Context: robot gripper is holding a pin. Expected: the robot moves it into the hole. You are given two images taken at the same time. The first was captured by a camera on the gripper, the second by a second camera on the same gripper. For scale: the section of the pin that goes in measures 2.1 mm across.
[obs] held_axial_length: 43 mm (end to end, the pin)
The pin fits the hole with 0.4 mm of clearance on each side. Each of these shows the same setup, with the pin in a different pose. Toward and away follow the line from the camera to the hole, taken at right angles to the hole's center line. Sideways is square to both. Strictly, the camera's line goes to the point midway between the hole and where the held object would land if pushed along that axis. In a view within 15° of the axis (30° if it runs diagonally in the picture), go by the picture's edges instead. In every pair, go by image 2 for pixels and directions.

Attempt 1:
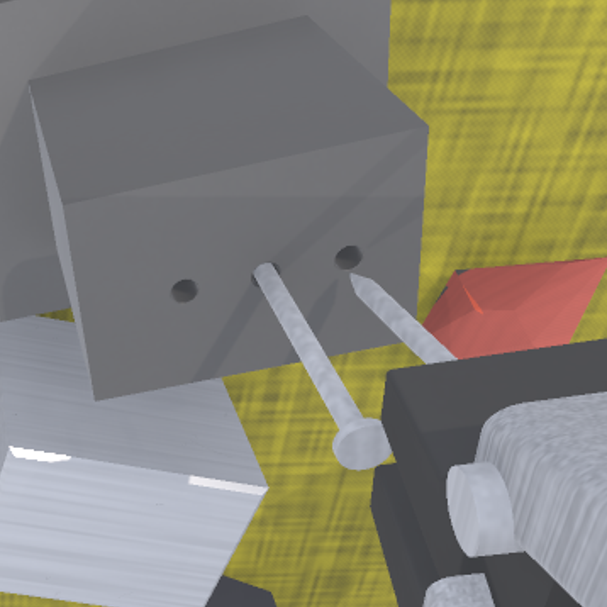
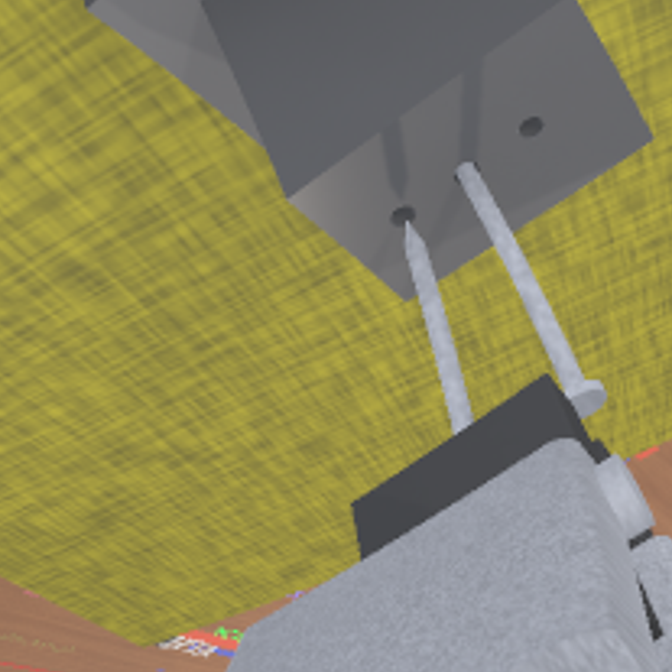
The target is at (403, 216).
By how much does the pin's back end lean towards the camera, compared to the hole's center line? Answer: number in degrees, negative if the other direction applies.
-2

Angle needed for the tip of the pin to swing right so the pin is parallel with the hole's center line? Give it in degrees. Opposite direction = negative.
-7
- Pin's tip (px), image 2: (407, 221)

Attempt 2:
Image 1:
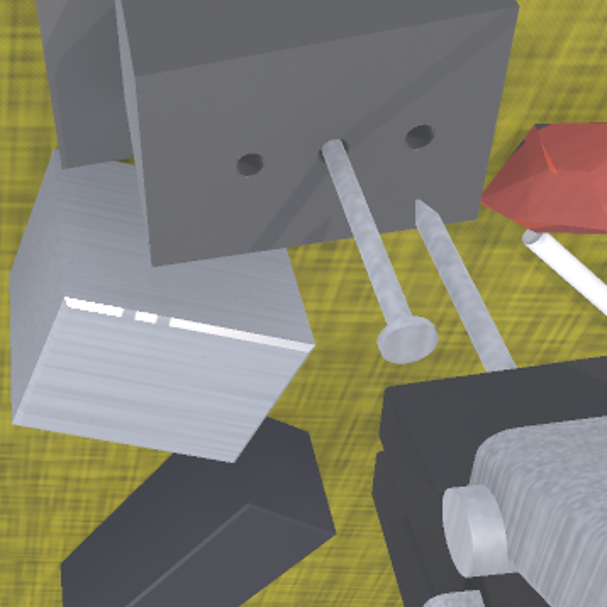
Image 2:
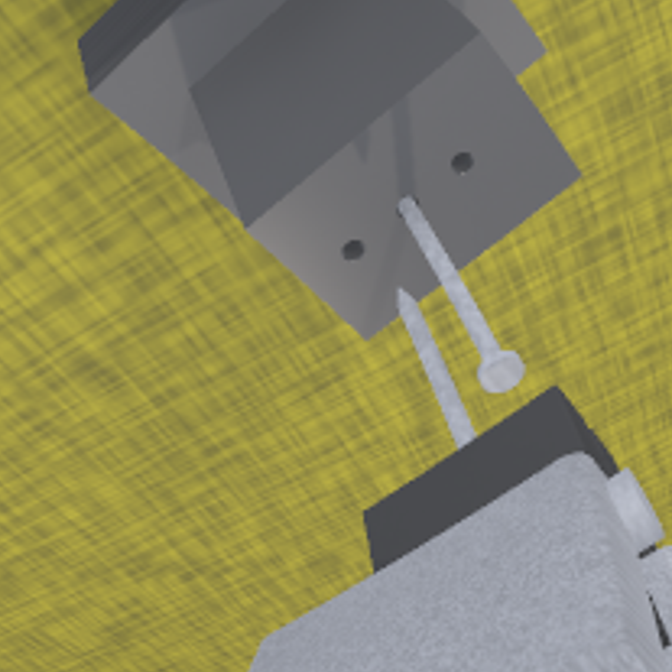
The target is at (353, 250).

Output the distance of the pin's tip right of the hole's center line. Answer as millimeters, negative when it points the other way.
3

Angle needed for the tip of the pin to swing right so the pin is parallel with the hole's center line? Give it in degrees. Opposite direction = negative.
-1
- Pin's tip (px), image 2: (399, 288)

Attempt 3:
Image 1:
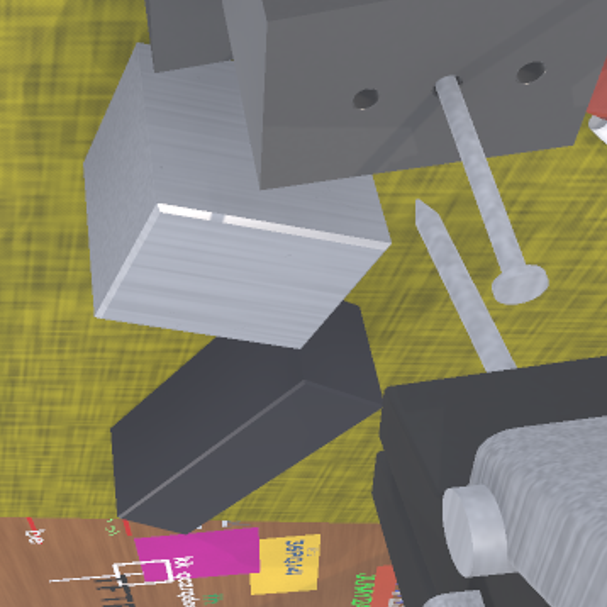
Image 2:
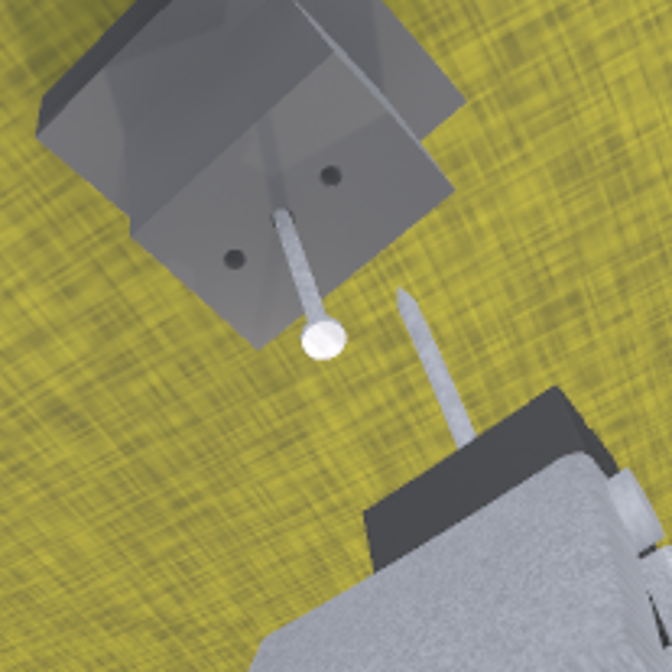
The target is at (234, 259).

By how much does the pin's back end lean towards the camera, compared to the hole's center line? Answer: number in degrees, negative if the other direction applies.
-9

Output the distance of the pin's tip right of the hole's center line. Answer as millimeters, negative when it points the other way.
17

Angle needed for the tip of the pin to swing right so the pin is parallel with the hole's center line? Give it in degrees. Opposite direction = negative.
1
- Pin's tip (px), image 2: (399, 288)

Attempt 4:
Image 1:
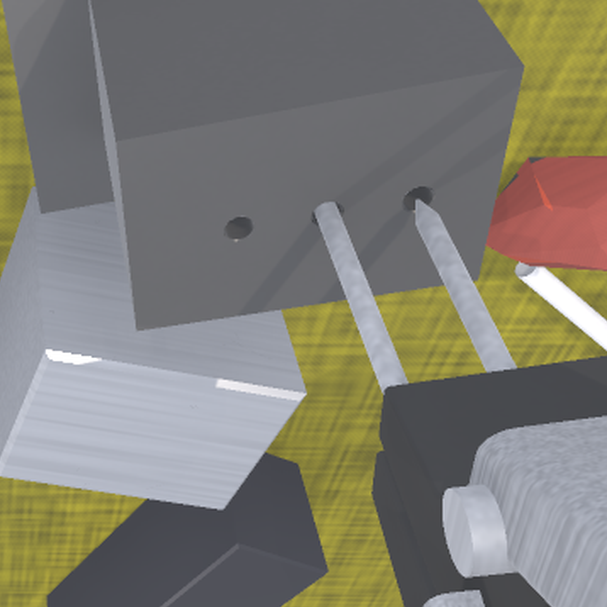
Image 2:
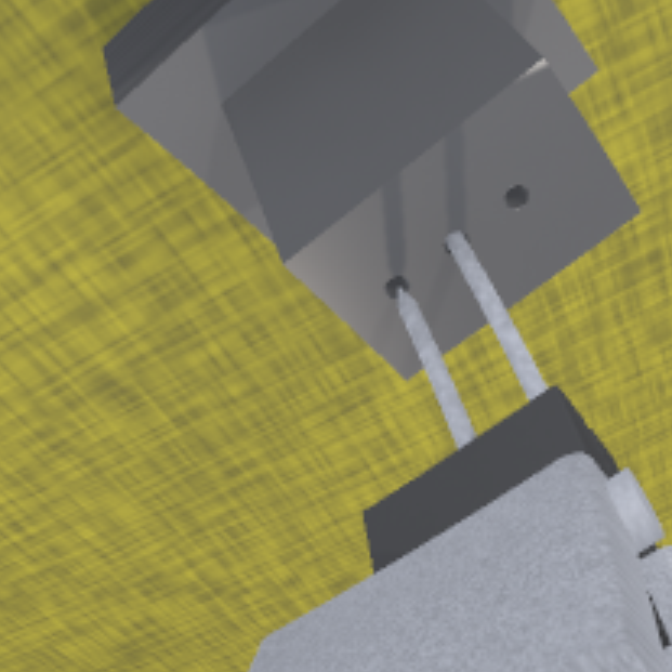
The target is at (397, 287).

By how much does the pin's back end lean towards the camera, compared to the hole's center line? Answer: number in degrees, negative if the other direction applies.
0

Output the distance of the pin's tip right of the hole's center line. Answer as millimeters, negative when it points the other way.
0

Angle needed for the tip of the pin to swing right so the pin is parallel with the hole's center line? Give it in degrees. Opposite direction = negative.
0
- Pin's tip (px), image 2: (399, 288)

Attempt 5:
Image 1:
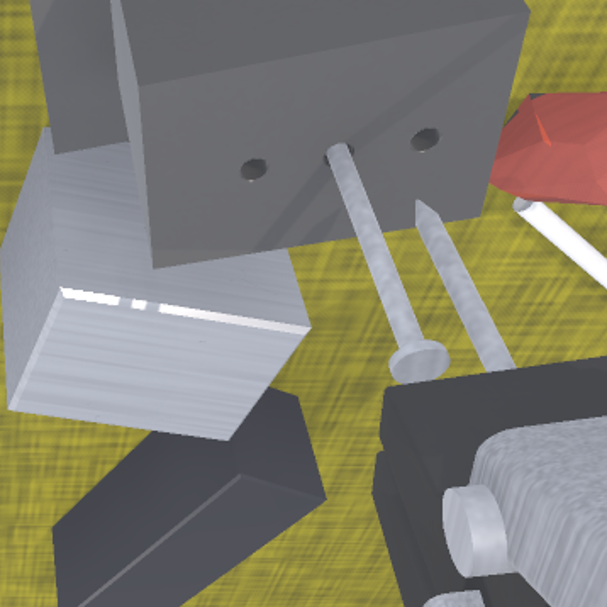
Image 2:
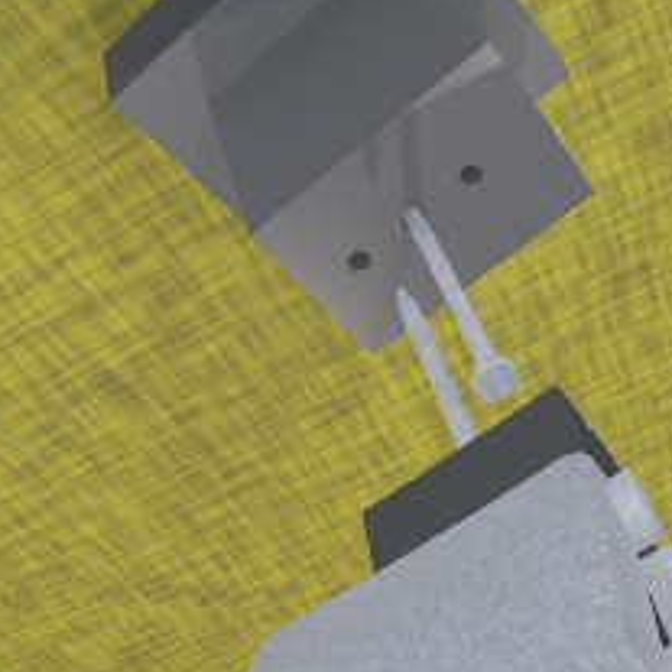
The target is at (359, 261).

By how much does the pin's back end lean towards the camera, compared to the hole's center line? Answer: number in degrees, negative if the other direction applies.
-4

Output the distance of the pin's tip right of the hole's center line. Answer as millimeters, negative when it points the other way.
3

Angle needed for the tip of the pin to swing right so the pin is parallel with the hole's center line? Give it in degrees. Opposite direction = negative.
1
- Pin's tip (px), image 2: (399, 287)

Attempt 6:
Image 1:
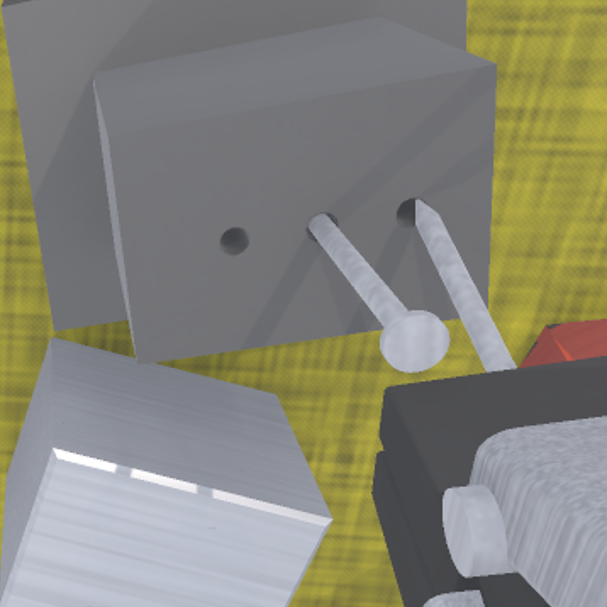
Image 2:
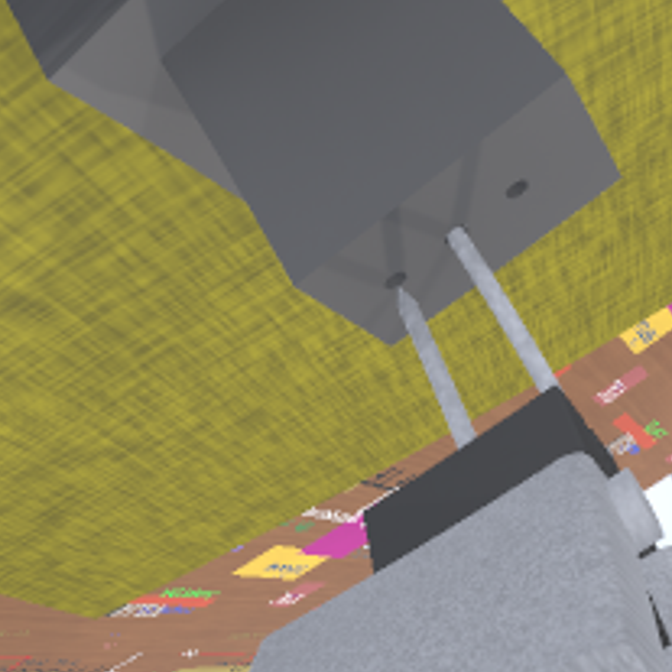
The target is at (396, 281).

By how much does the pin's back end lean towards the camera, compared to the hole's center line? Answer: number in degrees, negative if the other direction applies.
21

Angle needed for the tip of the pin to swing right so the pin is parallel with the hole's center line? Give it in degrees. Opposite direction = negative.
-4
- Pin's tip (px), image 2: (399, 288)
